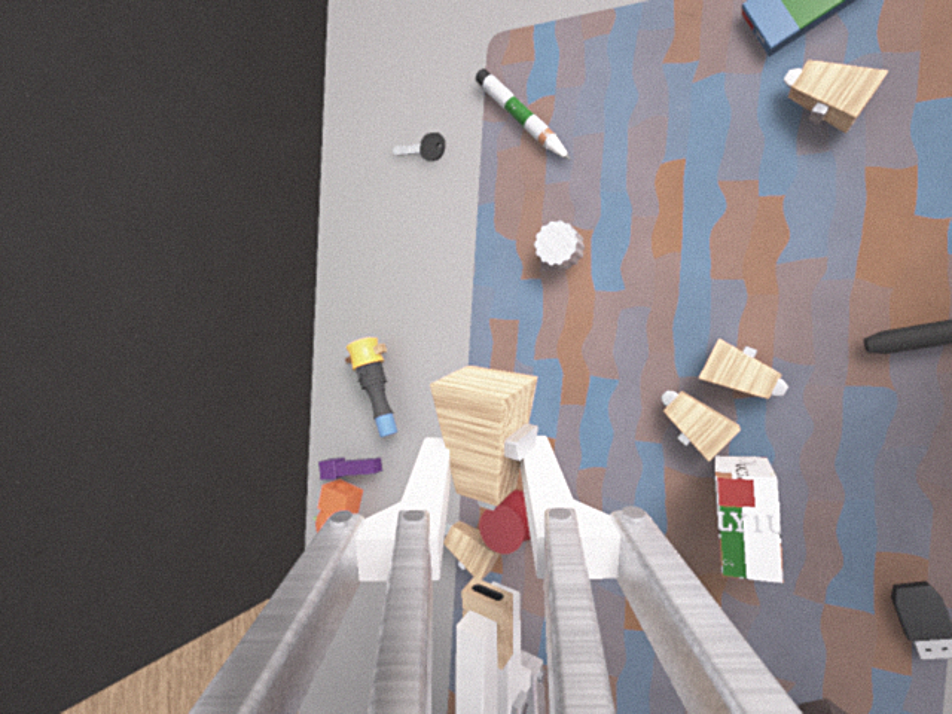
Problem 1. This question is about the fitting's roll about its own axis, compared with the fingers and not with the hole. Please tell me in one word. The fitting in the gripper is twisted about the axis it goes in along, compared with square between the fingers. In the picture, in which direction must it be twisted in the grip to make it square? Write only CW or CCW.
CCW

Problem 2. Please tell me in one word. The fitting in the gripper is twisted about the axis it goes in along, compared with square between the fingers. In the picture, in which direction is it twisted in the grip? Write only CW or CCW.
CW
